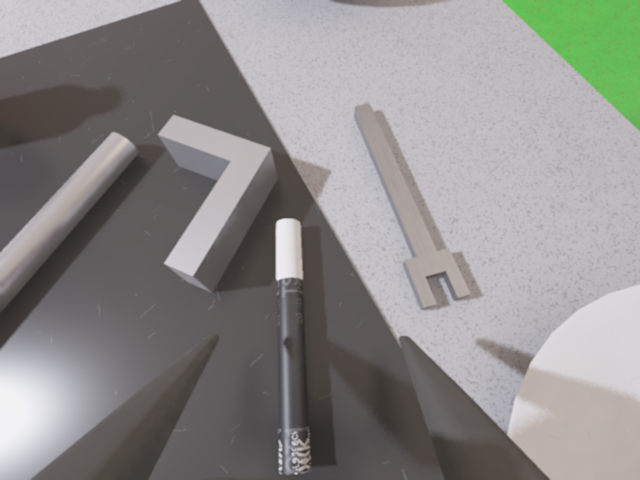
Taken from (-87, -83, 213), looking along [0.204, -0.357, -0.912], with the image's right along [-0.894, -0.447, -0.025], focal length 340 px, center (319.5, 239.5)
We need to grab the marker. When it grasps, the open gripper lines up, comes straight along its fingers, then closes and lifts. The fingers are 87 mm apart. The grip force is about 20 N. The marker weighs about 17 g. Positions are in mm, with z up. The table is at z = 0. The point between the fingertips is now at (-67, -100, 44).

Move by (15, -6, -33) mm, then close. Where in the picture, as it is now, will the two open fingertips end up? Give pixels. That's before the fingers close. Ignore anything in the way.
(219, 325) and (367, 326)

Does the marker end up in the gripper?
Yes

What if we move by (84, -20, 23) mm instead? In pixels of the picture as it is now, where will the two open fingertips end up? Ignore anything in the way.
(87, 216) and (261, 216)

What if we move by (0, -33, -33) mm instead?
(265, 295) and (408, 296)

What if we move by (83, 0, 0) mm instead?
(90, 267) and (252, 267)

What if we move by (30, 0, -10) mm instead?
(178, 314) and (342, 315)

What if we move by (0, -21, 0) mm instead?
(242, 299) and (414, 299)

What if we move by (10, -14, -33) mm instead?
(234, 316) and (380, 316)
